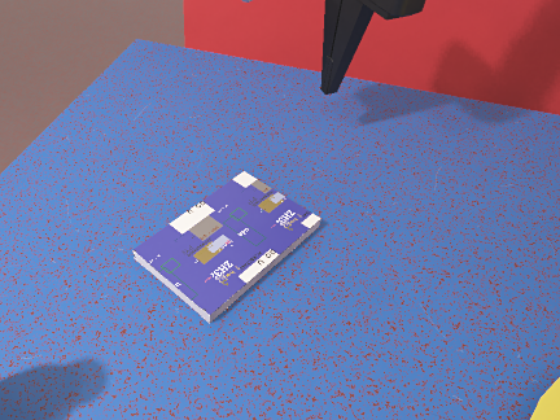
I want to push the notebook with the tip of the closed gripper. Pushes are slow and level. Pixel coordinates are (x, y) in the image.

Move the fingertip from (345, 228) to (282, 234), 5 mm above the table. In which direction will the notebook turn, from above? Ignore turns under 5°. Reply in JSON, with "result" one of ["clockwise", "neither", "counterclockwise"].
{"result": "counterclockwise"}
